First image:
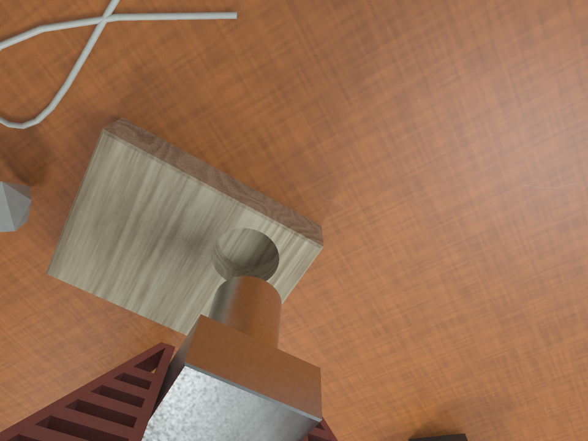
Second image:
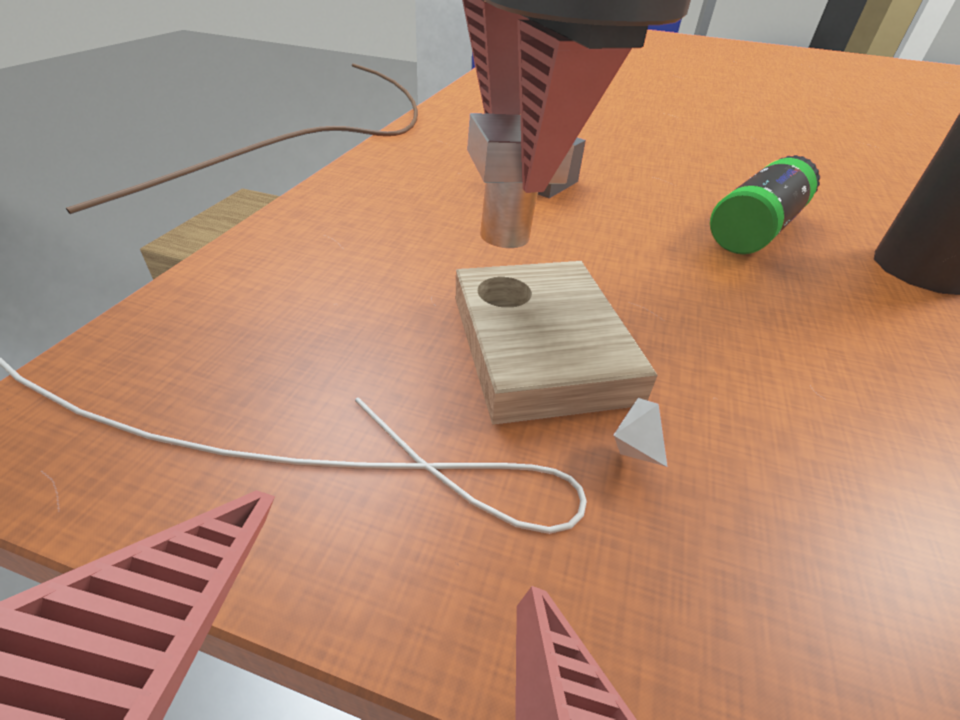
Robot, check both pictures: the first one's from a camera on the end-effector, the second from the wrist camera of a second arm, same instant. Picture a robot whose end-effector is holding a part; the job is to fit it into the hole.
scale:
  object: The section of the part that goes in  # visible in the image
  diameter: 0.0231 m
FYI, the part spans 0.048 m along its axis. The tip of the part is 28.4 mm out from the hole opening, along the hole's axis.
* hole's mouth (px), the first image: [245, 258]
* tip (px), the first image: [247, 303]
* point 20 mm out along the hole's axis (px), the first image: [239, 287]
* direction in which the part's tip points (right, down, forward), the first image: [0.03, -0.47, 0.88]
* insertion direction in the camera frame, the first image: [0.01, -0.44, 0.90]
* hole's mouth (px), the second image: [504, 291]
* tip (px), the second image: [504, 236]
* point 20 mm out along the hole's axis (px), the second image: [508, 256]
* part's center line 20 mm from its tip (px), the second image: [510, 194]
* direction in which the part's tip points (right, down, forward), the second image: [-0.10, 0.75, 0.65]
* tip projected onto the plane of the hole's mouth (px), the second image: [499, 287]
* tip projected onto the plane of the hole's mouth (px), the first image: [255, 259]
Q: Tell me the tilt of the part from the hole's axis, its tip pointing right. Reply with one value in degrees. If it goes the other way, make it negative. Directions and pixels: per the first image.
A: +1
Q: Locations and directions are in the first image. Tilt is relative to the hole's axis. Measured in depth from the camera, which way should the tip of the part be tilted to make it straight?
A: Away from the camera
